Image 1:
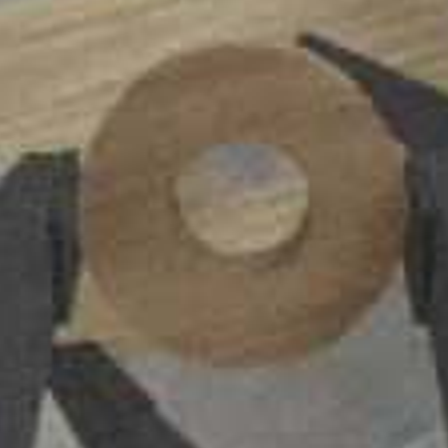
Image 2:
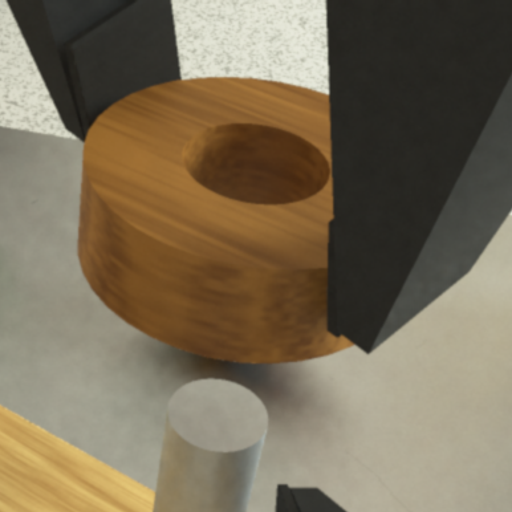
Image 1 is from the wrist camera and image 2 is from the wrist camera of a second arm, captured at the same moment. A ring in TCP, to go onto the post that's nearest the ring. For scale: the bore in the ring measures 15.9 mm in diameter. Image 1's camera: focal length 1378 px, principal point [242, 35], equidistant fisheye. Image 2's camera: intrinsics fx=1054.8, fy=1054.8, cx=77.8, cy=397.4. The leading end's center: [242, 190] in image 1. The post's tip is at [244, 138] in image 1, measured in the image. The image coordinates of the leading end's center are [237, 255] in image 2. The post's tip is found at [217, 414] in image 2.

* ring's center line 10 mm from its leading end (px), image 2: [251, 181]

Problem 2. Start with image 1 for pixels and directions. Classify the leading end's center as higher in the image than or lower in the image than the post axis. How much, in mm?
1.7 mm lower

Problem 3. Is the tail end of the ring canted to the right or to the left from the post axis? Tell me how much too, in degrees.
0°
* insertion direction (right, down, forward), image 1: [0.00, -0.09, 1.00]
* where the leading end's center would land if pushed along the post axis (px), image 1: [242, 150]

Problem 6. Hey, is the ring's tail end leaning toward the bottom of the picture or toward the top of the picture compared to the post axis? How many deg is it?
1° up
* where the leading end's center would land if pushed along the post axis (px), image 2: [207, 418]
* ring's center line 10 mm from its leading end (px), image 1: [242, 206]
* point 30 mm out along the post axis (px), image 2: [252, 233]
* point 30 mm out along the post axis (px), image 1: [244, 180]
